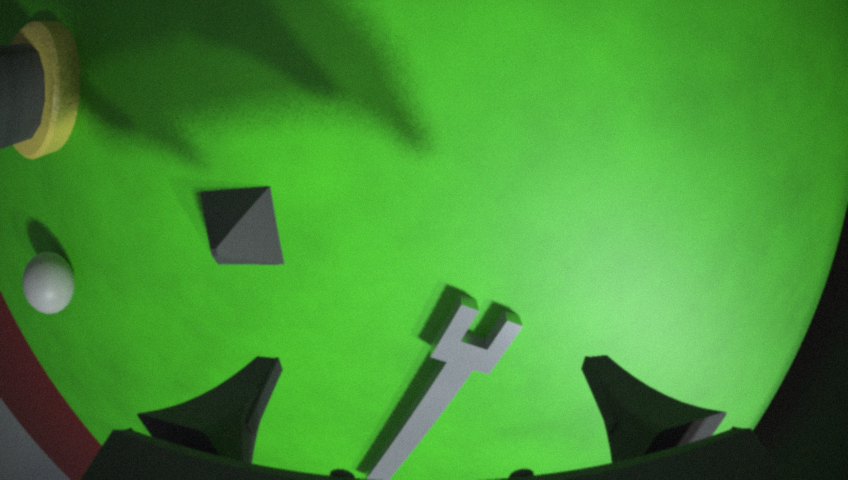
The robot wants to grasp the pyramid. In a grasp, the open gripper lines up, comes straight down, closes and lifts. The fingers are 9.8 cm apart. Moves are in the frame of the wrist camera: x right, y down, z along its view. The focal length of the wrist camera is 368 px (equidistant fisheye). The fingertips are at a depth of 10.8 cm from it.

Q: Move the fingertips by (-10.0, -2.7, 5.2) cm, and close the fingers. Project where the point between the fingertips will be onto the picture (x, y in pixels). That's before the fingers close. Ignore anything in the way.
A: (223, 267)

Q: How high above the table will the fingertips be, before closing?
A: 2.0 cm

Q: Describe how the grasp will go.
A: The fingers miss it, and close on air.
